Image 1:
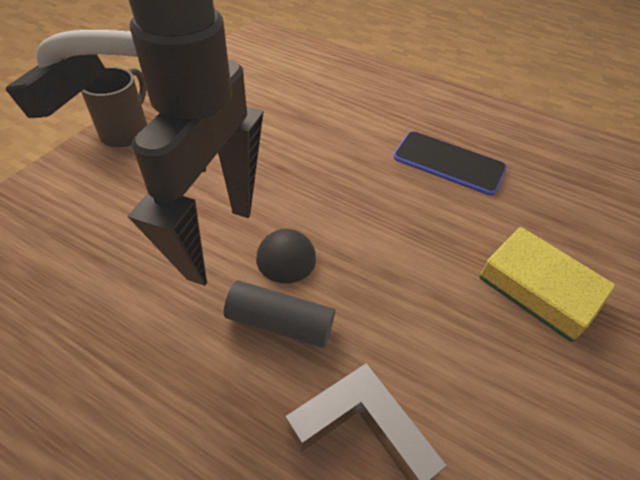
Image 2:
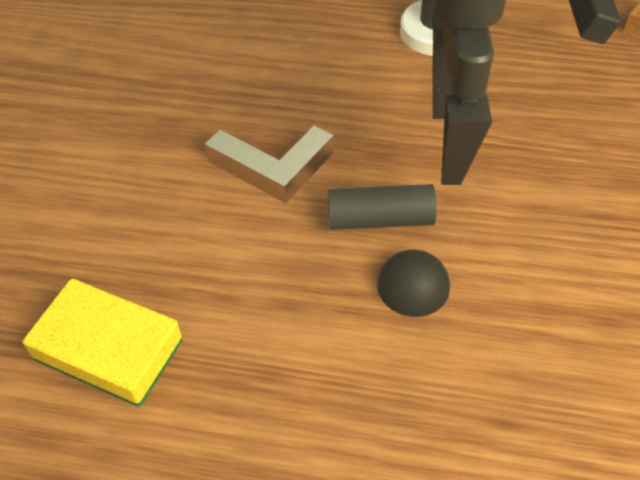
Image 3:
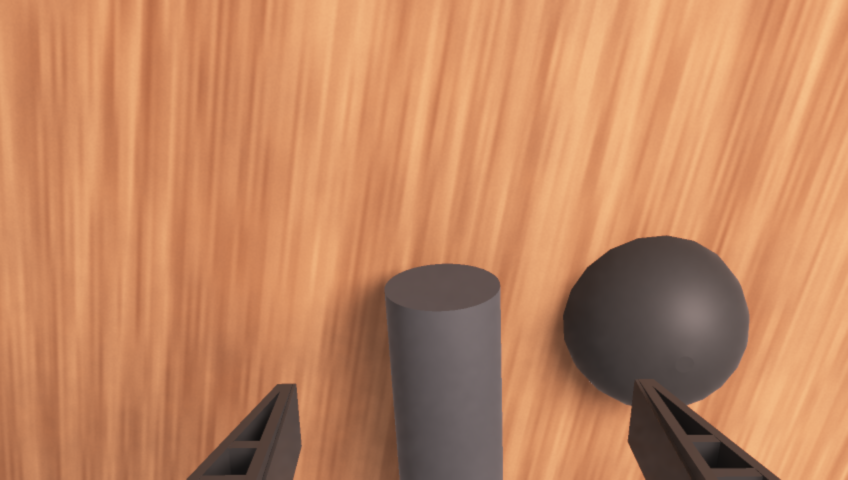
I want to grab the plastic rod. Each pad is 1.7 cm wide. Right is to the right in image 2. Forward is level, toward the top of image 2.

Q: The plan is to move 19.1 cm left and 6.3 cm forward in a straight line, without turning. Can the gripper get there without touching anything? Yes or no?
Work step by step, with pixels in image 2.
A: Path of the gripper's tip: [446, 149] to [241, 104]
Height above the table: 10.3 cm to 10.3 cm
Nothing is in the way.
Answer: Yes
